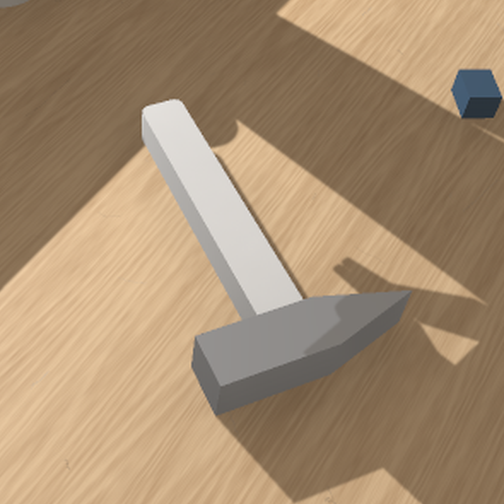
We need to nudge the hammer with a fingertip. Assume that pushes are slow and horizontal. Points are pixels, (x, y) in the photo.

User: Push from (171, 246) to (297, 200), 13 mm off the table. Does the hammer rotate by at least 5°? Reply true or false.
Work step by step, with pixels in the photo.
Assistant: In the photo, it goes mostly right.
The center of mass is at (281, 333).
The push's line passes above the center of mass.
Pushing right, above the center of mass, turns it clockwise.
Answer: true
